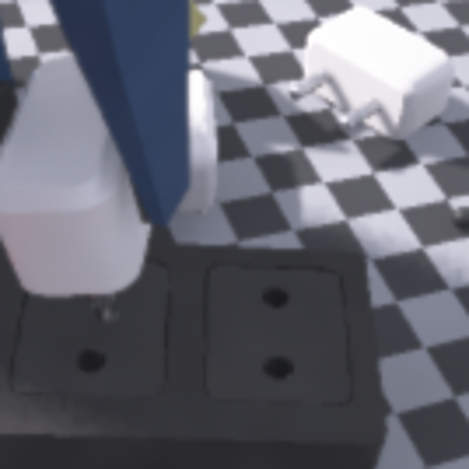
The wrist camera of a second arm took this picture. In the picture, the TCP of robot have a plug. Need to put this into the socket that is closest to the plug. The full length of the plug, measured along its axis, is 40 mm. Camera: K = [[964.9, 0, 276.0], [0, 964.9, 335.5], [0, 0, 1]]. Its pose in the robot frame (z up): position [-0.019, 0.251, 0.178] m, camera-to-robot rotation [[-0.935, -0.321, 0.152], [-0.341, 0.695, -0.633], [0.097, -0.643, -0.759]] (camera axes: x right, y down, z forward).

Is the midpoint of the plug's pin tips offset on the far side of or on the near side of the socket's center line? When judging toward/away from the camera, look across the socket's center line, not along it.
far side
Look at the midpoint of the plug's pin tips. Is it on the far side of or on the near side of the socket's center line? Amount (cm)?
far side, 0.4 cm
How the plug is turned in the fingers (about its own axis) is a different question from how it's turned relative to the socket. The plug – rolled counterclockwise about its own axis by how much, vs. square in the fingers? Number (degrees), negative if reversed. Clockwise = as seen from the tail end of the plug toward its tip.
15
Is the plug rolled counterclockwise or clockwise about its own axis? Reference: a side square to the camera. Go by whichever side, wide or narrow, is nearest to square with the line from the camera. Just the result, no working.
clockwise
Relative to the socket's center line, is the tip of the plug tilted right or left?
right
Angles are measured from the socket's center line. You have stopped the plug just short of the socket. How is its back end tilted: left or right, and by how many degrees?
Left, 11°
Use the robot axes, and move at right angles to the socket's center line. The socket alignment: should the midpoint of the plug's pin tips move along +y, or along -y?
+y
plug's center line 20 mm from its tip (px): (93, 205)
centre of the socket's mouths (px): (94, 323)
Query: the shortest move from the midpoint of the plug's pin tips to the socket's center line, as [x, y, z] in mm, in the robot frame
[2.7, 5.7, 0.0]
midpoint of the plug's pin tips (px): (117, 280)
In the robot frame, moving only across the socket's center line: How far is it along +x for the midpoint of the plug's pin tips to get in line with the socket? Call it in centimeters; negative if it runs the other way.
0.3
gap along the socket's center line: 0.8 cm
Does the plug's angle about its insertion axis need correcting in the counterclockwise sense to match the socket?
Yes.
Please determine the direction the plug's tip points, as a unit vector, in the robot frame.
[-0.18, -0.07, -0.98]
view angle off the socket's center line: 41 degrees
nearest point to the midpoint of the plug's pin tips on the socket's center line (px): (92, 295)
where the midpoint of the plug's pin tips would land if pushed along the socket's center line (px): (118, 308)
